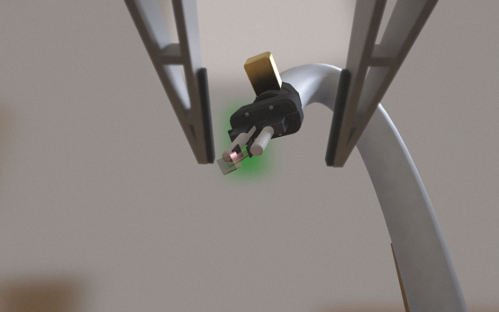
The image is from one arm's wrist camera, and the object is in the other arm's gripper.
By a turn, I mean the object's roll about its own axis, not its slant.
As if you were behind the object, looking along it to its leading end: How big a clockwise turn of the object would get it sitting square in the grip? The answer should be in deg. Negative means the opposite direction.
-11.6
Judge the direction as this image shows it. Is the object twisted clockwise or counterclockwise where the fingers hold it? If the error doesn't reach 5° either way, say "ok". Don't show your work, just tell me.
Counterclockwise
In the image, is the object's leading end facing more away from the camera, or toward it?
Toward
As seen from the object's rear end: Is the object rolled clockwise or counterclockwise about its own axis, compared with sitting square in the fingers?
Clockwise
